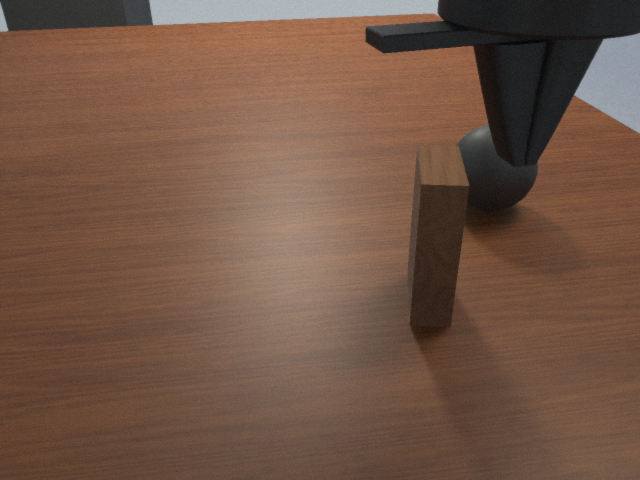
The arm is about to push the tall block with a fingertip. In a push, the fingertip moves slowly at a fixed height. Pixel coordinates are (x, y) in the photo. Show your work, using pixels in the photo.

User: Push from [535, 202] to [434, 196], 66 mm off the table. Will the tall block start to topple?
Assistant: Center of mass: [433, 236]
The push is 66 mm up, and the edge of the base is 11 mm past the center of mass.
Tipping takes table friction over about 0.2, and most tables have more.
Answer: Yes.
